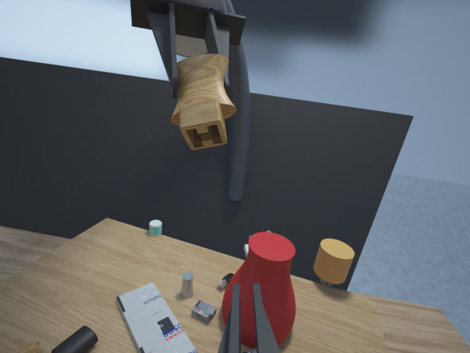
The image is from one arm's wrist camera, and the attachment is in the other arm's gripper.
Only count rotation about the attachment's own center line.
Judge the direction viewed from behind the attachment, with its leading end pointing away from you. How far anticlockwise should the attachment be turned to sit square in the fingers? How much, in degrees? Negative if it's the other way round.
23.7
